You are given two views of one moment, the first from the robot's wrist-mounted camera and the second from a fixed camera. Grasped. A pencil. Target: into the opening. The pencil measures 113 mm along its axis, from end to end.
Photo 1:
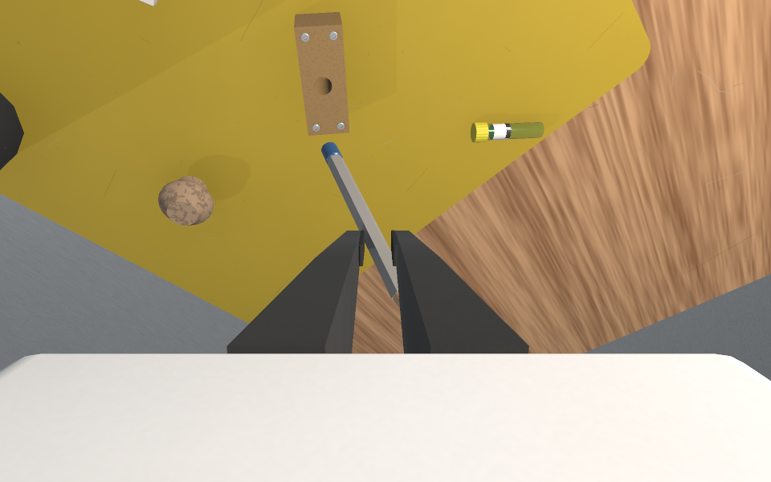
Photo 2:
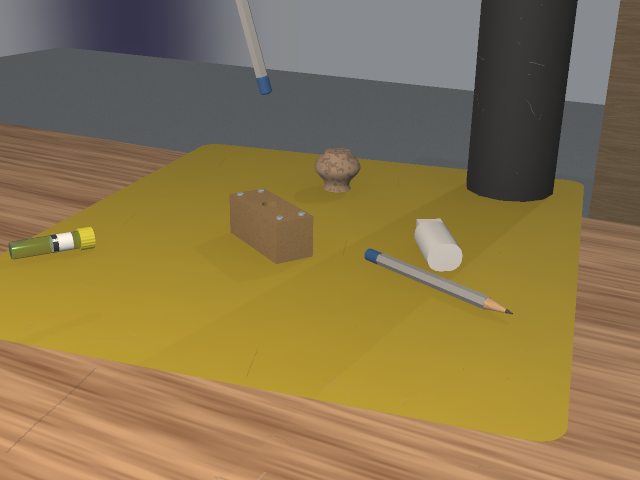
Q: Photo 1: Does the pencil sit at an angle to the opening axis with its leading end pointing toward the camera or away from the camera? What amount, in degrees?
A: 6° toward
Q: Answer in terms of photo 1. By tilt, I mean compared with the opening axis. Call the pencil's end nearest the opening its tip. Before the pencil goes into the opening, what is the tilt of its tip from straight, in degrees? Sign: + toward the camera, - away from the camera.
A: +6°
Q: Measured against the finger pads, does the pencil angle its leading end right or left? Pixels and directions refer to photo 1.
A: left
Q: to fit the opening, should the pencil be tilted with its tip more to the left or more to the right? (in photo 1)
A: right
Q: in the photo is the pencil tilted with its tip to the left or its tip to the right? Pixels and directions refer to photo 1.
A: left
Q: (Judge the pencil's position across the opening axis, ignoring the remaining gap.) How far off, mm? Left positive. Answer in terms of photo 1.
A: -1 mm
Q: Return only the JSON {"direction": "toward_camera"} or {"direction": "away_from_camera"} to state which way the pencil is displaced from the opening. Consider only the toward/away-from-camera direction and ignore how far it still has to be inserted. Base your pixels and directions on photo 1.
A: {"direction": "away_from_camera"}
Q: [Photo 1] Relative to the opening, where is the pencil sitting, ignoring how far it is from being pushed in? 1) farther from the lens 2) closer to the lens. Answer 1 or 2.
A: 1
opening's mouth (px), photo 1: (322, 86)
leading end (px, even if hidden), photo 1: (328, 148)
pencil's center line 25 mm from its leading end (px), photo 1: (343, 178)
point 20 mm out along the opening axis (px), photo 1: (323, 99)
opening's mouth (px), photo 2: (270, 204)
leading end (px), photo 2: (266, 93)
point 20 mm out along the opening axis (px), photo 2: (270, 174)
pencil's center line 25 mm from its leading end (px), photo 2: (256, 54)
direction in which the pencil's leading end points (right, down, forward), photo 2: [0.23, 0.89, 0.39]
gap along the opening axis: 73 mm
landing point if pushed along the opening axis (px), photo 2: (267, 203)
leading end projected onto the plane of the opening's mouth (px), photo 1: (324, 90)
